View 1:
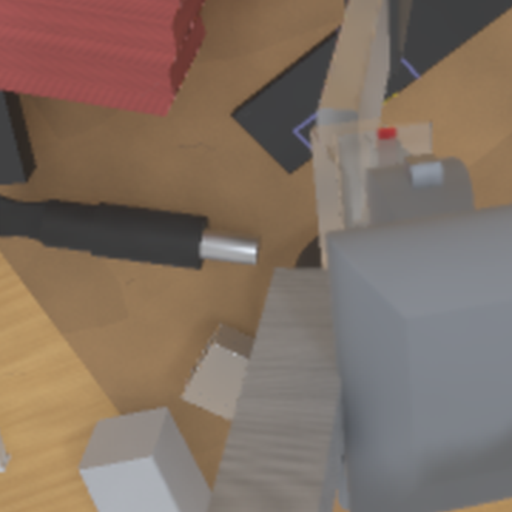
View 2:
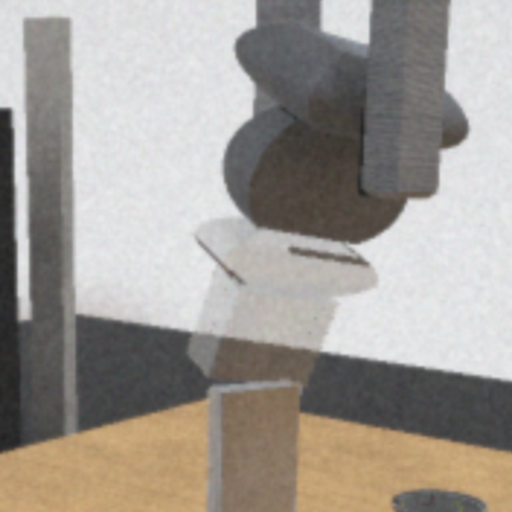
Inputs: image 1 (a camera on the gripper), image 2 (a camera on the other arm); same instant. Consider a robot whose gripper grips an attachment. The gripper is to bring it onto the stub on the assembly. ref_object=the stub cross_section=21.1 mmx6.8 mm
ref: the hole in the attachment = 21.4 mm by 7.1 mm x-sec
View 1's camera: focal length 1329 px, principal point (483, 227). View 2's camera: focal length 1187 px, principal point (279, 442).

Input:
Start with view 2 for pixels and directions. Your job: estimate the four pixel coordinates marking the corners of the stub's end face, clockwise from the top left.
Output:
(207, 386), (287, 379), (302, 385), (220, 392)

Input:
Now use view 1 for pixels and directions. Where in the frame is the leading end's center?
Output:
(351, 197)

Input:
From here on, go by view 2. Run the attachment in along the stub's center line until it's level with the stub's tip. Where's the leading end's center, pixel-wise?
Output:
(246, 389)

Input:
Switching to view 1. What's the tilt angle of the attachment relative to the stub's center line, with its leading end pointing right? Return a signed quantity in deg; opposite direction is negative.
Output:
-16

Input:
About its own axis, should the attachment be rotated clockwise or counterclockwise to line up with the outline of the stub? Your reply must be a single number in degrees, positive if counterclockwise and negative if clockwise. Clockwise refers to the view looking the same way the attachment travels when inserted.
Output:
-2

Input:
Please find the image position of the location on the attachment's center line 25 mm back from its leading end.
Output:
(388, 250)

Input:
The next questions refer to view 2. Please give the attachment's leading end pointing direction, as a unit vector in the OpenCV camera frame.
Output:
[-0.34, 0.84, 0.42]

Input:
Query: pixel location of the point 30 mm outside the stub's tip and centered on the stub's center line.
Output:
(258, 253)

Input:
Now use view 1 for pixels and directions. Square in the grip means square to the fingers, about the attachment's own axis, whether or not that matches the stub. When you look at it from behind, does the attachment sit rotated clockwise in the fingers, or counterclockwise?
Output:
counterclockwise

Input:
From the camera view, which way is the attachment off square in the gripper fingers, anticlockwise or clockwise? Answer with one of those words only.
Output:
anticlockwise

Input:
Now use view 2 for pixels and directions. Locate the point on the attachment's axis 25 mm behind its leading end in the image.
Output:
(284, 268)

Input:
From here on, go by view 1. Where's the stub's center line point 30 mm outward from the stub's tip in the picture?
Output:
(318, 260)

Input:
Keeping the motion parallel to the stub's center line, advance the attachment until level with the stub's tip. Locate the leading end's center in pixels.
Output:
(354, 184)

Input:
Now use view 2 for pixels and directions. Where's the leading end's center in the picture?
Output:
(246, 369)

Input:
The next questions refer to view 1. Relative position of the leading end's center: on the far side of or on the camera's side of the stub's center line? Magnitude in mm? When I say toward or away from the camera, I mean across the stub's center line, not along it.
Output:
3.0 mm to the far side

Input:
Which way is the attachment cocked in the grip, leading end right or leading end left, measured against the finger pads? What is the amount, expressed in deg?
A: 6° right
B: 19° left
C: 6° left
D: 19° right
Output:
B

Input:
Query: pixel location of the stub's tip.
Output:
(339, 165)

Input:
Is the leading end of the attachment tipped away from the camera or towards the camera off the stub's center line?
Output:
away

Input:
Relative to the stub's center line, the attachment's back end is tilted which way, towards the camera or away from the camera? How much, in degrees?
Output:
14° towards

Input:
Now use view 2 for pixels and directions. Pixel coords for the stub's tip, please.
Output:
(255, 385)

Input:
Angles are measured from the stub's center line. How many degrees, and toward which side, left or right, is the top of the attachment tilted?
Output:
18 degrees, right

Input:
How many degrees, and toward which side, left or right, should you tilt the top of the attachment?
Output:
18 degrees, left
